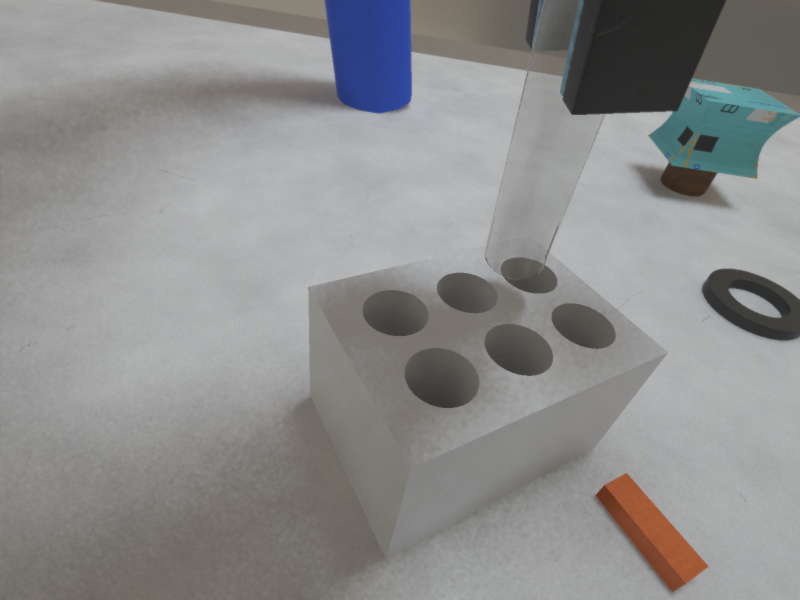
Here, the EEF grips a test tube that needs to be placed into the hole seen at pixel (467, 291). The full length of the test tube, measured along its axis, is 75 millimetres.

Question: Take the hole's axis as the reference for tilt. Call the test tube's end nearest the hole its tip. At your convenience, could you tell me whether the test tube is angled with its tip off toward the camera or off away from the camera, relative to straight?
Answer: Away
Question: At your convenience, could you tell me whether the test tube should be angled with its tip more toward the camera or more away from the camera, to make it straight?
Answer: Toward
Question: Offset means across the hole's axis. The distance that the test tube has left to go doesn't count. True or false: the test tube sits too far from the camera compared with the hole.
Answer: True
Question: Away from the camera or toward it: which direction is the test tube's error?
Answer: Away from the camera.
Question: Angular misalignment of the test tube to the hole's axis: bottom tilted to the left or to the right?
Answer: right
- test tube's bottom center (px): (513, 258)
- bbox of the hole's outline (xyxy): [437, 272, 497, 313]
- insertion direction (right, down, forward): [-0.12, 0.73, 0.67]
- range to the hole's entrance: 12.3 cm
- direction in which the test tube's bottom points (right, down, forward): [-0.01, 0.60, 0.80]
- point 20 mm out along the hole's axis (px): (485, 228)
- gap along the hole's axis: 11.5 mm
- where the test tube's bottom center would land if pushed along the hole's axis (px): (501, 293)
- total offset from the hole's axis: 9.4 mm
